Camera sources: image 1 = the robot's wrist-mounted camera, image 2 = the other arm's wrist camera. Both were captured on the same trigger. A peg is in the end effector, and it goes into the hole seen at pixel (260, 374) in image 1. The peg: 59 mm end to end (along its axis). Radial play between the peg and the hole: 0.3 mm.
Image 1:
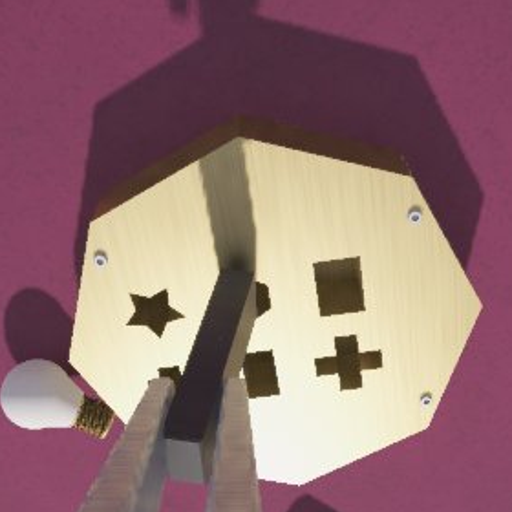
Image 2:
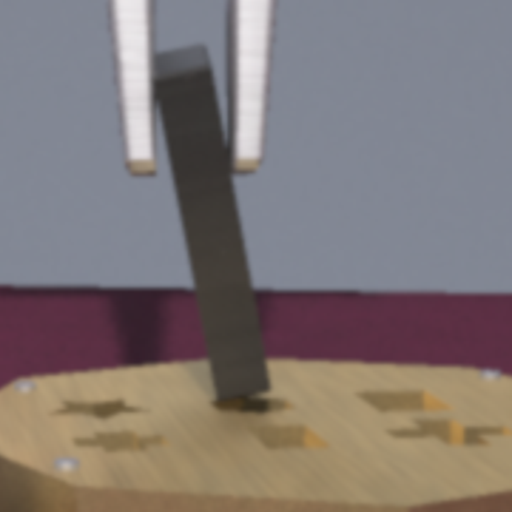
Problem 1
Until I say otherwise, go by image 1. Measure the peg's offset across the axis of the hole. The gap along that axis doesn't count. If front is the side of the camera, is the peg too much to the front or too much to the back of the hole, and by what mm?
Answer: Too much to the front, 32.5 mm.

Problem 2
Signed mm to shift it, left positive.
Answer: -6.4 mm

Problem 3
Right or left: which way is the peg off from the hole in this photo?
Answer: It's off to the left.

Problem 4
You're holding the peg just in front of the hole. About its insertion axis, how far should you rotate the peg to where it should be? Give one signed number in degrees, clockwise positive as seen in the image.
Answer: -8°

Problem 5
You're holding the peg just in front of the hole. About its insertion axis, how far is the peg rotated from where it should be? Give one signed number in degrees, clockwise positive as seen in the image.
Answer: +8°

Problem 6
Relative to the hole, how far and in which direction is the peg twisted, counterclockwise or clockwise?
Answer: It's twisted 8° clockwise.

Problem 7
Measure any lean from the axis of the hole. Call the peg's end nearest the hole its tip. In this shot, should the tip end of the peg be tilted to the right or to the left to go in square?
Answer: It should be tilted to the left.

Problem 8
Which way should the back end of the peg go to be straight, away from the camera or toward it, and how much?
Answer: Toward the camera, 12 degrees.

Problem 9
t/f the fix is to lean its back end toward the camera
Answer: true
